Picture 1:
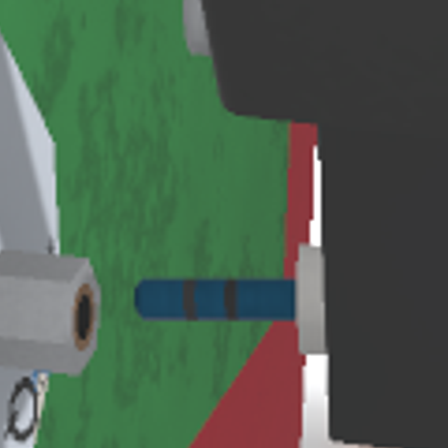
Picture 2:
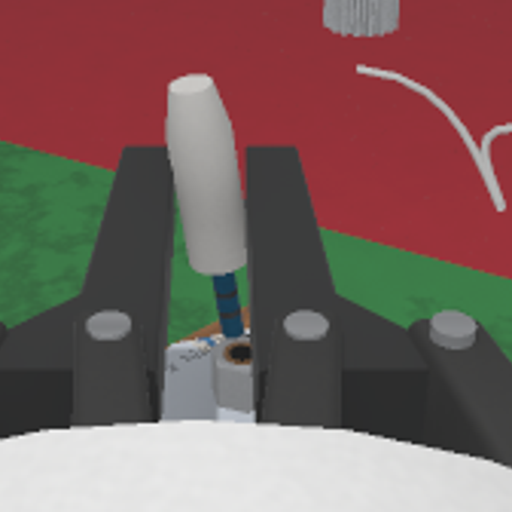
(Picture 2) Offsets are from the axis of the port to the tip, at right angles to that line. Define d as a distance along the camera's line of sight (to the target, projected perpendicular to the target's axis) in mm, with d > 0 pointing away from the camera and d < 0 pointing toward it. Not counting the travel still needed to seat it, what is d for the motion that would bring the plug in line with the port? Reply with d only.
2

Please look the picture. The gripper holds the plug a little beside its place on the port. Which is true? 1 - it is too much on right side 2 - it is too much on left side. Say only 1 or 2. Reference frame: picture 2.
2

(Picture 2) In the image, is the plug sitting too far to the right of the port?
No

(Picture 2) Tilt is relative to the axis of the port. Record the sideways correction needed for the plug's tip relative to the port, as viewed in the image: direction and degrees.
Left, 8°

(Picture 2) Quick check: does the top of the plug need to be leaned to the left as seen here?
No.
